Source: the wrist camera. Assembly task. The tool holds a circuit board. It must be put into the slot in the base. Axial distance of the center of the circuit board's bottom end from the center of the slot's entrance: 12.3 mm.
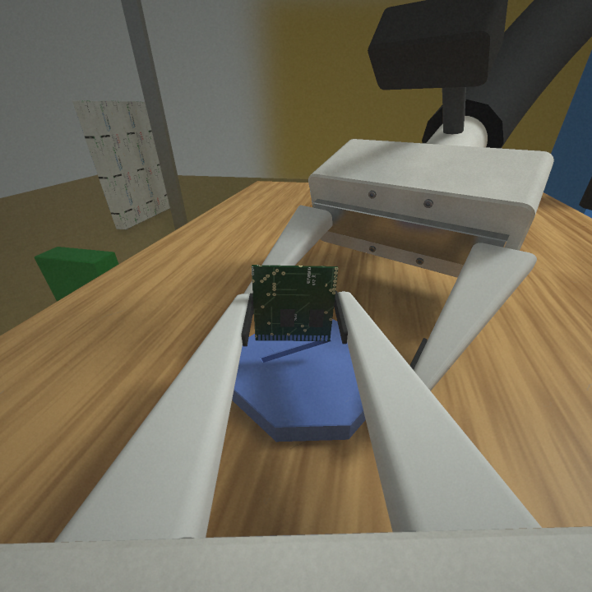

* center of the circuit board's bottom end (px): [292, 340]
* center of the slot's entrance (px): [296, 348]
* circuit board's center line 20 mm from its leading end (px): [293, 307]
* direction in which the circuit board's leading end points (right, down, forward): [-0.03, 0.85, 0.52]
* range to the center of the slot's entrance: 17.0 cm
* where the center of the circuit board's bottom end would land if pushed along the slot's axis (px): [293, 357]
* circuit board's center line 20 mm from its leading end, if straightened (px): [291, 308]
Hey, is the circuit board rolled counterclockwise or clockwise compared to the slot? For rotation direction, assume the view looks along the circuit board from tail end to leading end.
clockwise
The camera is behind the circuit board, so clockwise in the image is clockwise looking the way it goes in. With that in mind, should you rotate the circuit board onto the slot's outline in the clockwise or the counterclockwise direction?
Rotate it in the counterclockwise direction.
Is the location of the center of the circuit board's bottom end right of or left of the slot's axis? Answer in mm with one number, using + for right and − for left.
-2.0
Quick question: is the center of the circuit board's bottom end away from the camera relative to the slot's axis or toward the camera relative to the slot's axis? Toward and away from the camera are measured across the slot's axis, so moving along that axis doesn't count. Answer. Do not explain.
toward
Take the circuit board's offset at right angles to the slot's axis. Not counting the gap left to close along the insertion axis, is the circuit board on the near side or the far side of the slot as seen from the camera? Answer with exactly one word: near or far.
near
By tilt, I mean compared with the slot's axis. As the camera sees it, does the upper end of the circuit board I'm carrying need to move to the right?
No
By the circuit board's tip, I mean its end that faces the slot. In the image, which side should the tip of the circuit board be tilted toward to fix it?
Right
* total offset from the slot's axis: 7.3 mm
